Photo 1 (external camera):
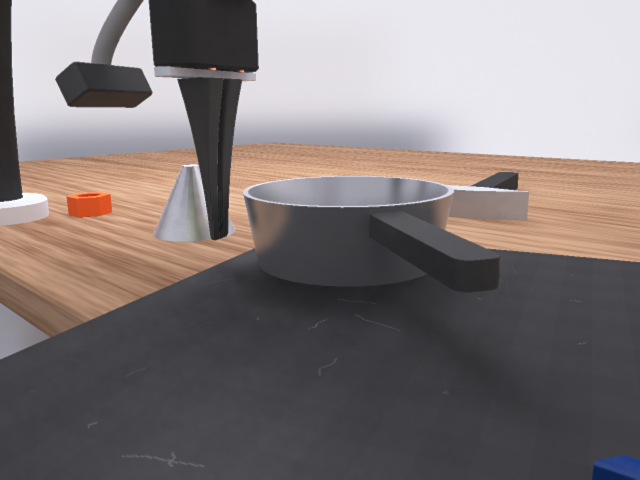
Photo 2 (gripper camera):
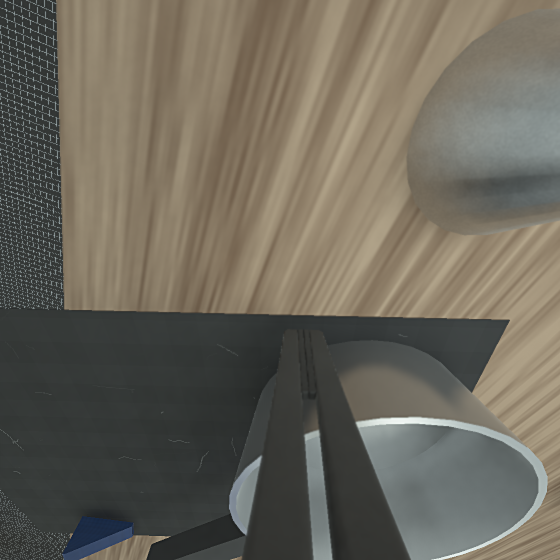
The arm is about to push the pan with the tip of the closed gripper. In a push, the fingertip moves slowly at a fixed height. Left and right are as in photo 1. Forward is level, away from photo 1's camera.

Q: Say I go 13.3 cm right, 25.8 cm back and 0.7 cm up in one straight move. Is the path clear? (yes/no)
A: no
